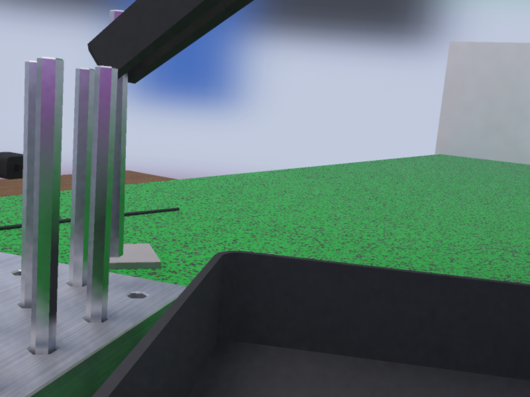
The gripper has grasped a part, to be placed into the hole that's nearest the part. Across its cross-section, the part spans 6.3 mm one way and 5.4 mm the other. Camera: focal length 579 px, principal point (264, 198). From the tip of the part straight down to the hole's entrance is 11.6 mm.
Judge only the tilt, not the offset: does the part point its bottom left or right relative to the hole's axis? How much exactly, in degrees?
Right, 1°

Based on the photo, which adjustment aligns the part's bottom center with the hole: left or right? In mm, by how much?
Right, 8.5 mm

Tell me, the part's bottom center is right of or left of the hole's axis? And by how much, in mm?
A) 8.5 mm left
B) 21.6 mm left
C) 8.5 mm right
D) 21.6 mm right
A

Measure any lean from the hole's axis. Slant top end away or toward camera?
away

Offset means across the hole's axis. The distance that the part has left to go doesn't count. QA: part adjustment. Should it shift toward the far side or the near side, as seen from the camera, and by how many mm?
Near side, 7.8 mm

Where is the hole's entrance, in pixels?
(137, 294)

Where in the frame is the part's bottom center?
(113, 255)

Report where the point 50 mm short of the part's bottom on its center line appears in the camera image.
(117, 113)

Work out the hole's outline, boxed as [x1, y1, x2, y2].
[127, 291, 147, 297]

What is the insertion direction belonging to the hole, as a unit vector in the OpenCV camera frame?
[-0.09, 0.98, 0.16]

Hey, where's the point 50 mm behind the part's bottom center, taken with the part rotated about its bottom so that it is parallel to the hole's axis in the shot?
(120, 112)

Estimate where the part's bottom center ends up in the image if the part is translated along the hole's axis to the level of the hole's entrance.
(112, 287)
